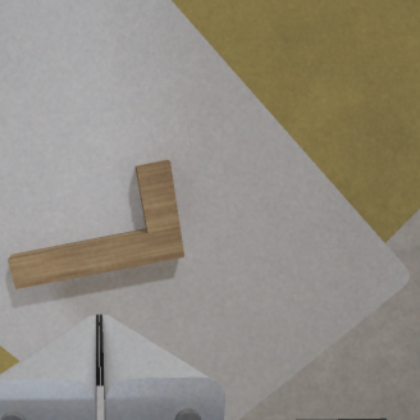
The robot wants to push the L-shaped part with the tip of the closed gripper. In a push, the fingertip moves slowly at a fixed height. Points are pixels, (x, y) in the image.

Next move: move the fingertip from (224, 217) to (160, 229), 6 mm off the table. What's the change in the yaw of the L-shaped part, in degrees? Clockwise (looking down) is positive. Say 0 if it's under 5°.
0
